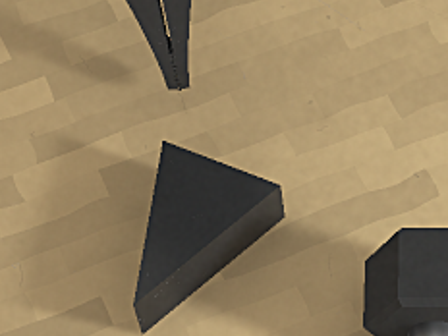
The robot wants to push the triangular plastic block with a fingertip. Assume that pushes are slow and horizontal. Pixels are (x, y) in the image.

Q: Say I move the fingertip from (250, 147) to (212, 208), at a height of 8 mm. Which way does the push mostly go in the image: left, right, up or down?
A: down

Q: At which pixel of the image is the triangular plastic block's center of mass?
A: (196, 224)

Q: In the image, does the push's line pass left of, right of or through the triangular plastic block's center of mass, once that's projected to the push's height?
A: Through it

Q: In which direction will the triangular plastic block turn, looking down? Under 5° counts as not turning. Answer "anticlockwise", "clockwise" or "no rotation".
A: no rotation
